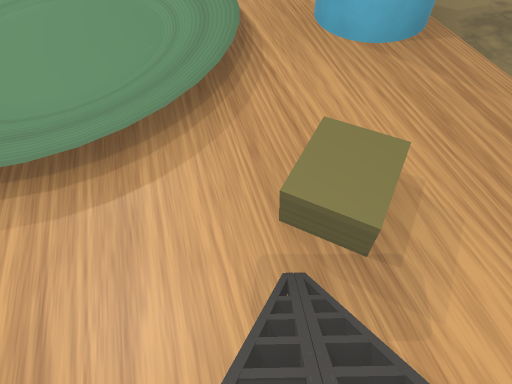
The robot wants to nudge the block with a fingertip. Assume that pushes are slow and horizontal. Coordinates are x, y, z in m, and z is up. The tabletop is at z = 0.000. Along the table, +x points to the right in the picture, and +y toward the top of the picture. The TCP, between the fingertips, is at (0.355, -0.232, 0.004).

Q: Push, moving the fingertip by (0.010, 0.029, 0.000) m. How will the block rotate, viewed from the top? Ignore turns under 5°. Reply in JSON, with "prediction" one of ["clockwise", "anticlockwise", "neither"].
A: {"prediction": "clockwise"}

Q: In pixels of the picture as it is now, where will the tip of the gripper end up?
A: (312, 212)
